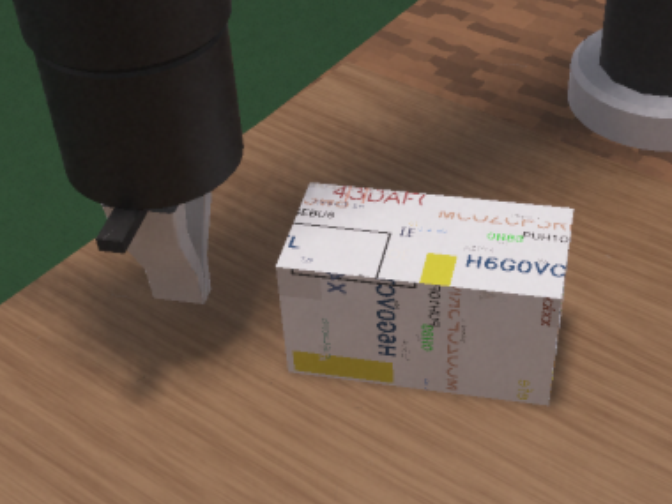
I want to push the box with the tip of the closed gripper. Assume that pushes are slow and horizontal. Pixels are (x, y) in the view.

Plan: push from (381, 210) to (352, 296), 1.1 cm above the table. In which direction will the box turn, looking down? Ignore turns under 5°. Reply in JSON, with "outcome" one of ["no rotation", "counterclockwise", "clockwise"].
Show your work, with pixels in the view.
In the view, it goes mostly down.
The center of mass is at (427, 292). Projected to the push's height, it's at (427, 322).
The push's line passes left of the center of mass.
Pushing down, left of the center of mass, turns it counterclockwise.
Answer: {"outcome": "counterclockwise"}
